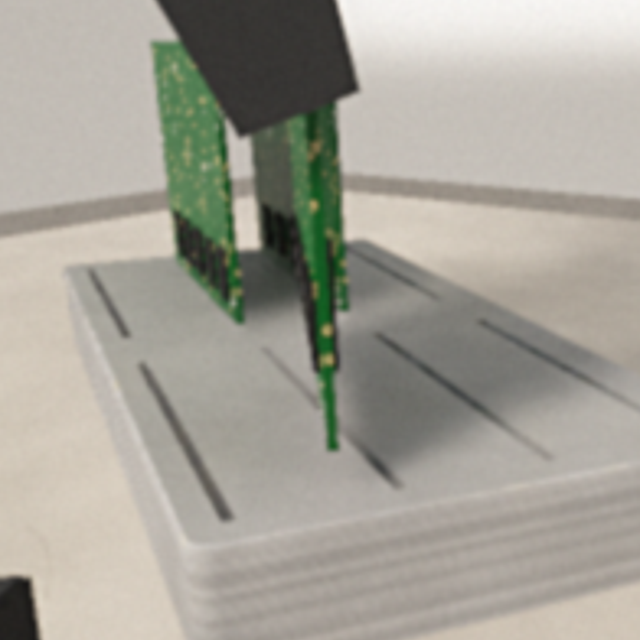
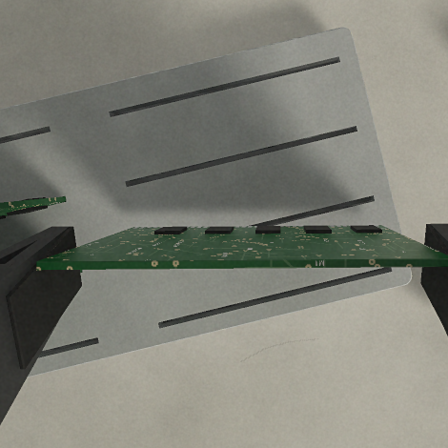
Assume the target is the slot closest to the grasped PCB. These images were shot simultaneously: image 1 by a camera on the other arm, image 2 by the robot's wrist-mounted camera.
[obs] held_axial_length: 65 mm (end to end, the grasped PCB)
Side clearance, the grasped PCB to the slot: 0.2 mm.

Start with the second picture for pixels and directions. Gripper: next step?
Twist the grasped PCB 13° anticlockwise, as seen from its back end. Then slide it straight in.
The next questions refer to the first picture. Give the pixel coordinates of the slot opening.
(319, 404)
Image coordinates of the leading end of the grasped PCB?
(317, 368)
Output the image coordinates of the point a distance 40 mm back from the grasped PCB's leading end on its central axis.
(300, 124)
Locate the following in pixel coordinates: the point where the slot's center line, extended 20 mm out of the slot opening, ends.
(311, 291)
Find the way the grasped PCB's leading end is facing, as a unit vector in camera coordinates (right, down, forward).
[0.01, 0.93, 0.36]
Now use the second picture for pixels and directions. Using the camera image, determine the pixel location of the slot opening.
(258, 226)
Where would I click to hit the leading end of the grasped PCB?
(257, 228)
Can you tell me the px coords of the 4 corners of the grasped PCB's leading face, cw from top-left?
(139, 226), (375, 225), (375, 230), (139, 231)
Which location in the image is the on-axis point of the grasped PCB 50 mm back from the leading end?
(249, 252)
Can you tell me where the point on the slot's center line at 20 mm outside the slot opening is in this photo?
(256, 233)
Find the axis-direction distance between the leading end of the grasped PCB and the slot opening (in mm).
7 mm
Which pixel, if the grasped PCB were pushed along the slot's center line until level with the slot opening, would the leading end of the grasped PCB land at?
(258, 226)
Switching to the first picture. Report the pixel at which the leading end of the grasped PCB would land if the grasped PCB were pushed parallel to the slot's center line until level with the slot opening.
(319, 404)
